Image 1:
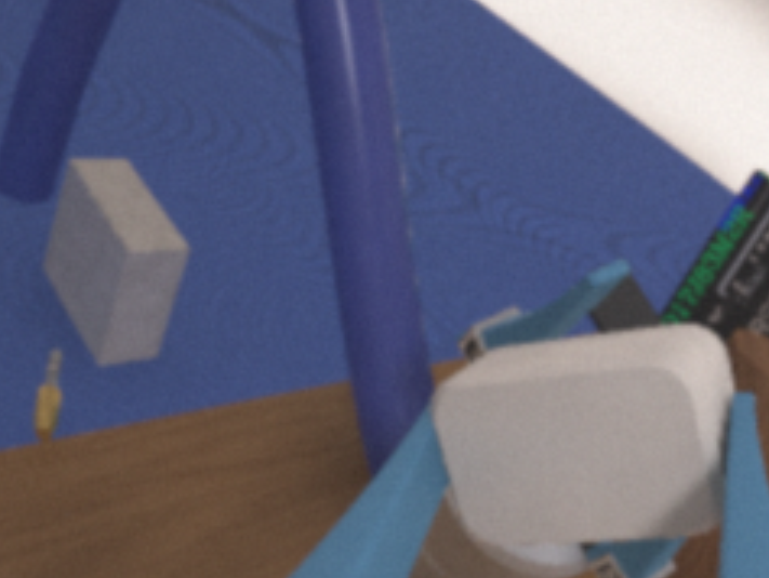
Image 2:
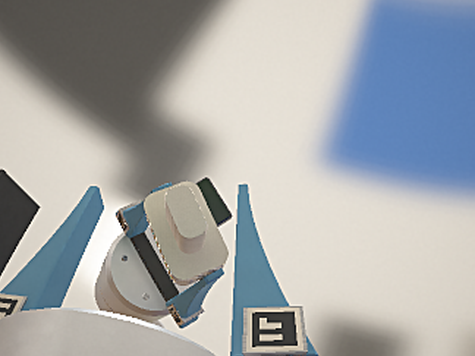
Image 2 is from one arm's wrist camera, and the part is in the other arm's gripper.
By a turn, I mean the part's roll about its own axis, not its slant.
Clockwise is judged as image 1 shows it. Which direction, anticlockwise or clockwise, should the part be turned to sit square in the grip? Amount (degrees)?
Clockwise, 8 deg
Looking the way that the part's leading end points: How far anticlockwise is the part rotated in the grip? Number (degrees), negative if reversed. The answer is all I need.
8
